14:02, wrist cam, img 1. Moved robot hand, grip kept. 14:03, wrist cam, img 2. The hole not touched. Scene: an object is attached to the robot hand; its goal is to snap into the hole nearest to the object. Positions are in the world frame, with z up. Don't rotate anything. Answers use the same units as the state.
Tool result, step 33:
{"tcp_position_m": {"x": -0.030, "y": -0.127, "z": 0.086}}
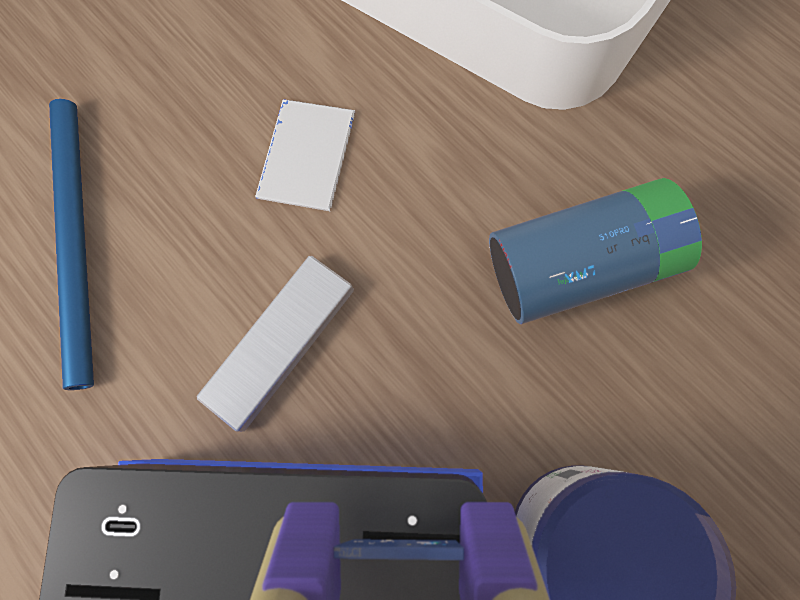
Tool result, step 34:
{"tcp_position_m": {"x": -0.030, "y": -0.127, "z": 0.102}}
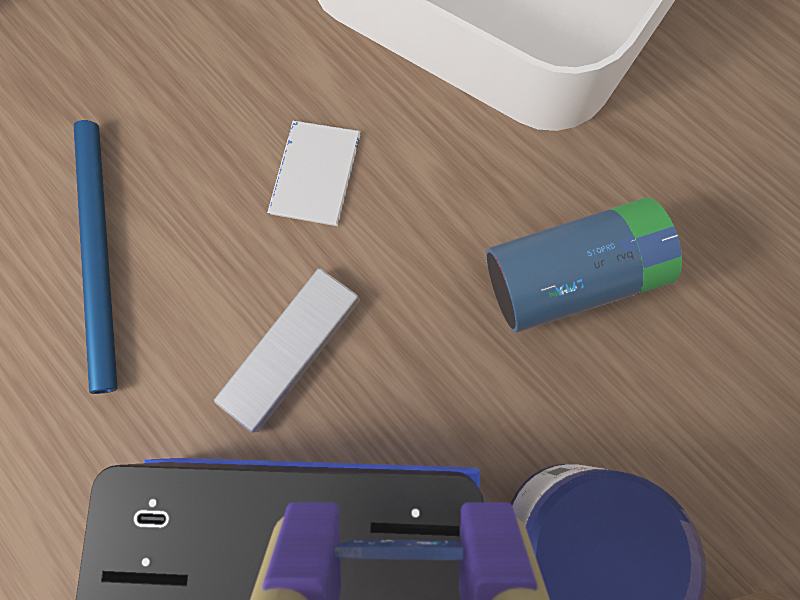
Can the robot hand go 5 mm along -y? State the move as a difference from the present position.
{"x": 0.000, "y": -0.005, "z": 0.000}
